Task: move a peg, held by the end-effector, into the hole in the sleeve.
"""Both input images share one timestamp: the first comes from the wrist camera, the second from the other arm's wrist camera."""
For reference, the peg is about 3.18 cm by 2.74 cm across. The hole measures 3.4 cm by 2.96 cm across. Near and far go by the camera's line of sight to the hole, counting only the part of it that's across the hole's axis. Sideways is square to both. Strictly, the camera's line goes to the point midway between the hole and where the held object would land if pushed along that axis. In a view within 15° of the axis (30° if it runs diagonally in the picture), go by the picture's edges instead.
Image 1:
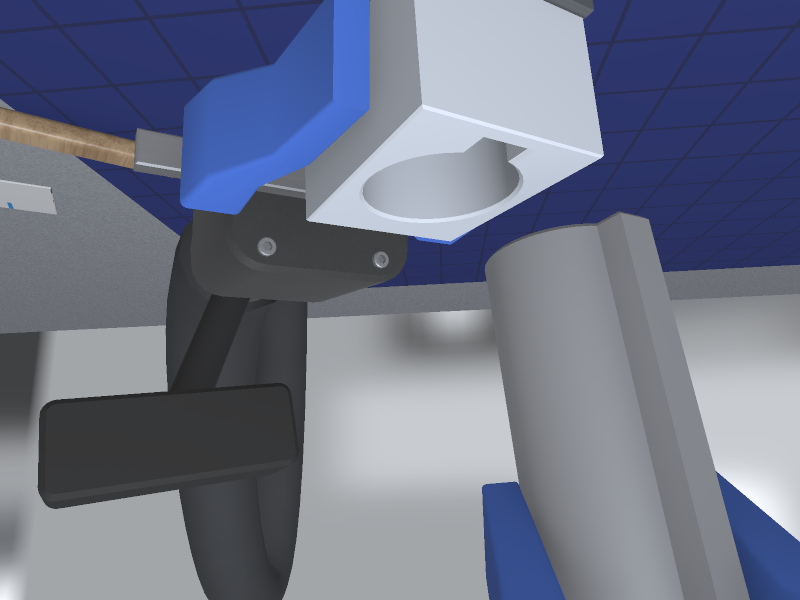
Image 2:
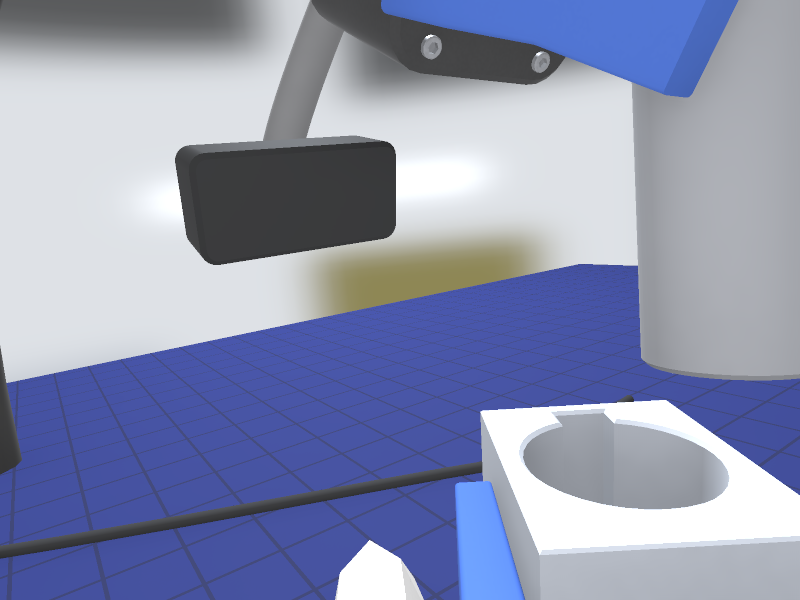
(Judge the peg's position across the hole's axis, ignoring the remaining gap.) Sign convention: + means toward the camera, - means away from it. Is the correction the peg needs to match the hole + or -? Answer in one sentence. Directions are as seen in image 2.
The correction is +.
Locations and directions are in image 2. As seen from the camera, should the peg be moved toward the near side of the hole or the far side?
near
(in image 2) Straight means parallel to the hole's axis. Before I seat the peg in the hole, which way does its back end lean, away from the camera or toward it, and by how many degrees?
Away from the camera, by 5 degrees.
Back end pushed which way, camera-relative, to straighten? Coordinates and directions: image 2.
Toward the camera.
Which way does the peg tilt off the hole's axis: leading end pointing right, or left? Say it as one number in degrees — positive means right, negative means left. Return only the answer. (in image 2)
3
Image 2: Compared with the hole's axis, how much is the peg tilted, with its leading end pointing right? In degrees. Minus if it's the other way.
3
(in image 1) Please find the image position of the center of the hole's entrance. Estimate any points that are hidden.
[440, 192]
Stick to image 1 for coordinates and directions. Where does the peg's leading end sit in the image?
[554, 253]
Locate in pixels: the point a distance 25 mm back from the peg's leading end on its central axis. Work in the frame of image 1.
[581, 381]
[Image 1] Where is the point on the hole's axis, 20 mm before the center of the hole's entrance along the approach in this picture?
[448, 294]
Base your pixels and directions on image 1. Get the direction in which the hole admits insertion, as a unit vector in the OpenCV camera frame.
[-0.06, -0.97, 0.22]
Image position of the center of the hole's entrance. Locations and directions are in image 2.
[619, 455]
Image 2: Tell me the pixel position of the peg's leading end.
[732, 362]
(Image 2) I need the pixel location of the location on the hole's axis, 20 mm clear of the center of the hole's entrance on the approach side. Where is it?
[620, 332]
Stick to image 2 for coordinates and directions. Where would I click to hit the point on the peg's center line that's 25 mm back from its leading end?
[729, 210]
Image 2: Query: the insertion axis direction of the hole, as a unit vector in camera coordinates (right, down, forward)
[0.06, 0.98, 0.18]
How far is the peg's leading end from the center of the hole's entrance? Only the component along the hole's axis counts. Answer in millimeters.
11.9 mm
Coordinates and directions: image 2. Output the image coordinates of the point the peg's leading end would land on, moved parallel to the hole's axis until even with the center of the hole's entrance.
[729, 430]
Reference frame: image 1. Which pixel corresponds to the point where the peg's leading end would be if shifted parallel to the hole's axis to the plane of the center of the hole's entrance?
[547, 196]
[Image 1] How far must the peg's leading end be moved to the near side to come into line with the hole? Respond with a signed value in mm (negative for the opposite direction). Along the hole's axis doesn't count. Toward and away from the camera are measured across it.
9.1
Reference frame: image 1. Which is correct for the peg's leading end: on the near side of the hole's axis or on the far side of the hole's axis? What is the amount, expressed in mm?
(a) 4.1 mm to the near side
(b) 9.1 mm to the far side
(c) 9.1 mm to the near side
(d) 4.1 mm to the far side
b
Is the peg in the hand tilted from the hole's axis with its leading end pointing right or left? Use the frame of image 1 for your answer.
Left
